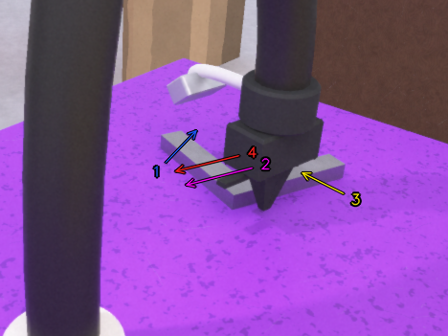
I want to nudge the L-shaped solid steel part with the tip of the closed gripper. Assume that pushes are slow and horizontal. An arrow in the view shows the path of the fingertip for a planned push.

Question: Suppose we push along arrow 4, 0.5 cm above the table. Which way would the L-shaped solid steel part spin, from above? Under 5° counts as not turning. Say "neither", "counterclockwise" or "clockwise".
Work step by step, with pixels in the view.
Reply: The push goes from [239, 155] to [176, 171].
In the view, it goes mostly left.
The center of mass is at [244, 171].
The push's line passes above the center of mass.
Pushing left, above the center of mass, turns it counterclockwise.
Answer: counterclockwise
